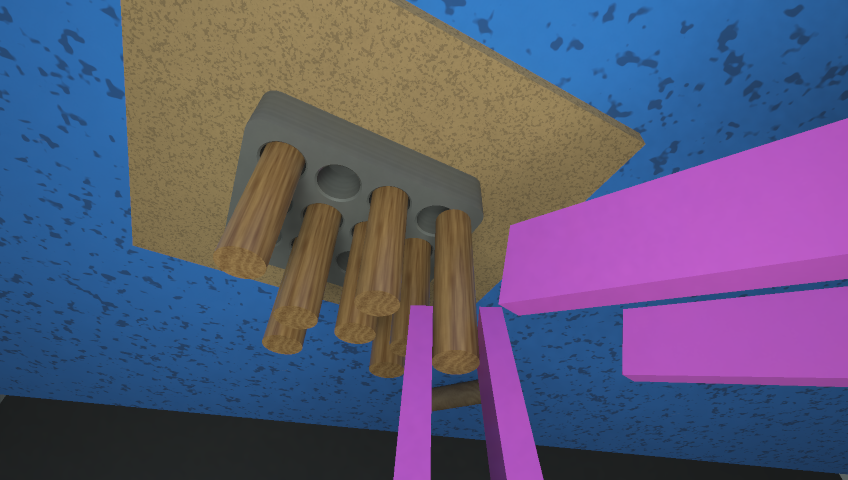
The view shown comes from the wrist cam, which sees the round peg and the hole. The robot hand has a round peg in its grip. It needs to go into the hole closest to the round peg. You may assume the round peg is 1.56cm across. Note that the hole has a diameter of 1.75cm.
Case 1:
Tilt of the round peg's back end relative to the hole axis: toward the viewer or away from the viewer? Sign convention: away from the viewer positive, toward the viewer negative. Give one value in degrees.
-3

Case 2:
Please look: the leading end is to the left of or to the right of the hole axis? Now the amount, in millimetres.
Right, 7.4 mm

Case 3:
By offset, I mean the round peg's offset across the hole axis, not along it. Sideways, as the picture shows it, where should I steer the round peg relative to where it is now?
Further left

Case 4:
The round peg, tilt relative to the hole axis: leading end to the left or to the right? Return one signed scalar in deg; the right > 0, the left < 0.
+1

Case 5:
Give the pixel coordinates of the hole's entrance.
(436, 221)

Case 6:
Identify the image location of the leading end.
(453, 223)

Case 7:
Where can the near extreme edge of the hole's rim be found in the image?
(436, 206)

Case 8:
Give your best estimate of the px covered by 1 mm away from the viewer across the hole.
1.6

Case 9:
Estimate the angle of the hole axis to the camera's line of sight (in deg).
44°

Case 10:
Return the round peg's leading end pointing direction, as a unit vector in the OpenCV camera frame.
[0.03, -0.71, 0.70]

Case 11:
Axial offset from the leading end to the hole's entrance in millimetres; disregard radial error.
0.6 mm

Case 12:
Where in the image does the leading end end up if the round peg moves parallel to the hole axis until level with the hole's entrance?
(453, 222)

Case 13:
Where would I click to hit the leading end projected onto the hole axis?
(436, 222)
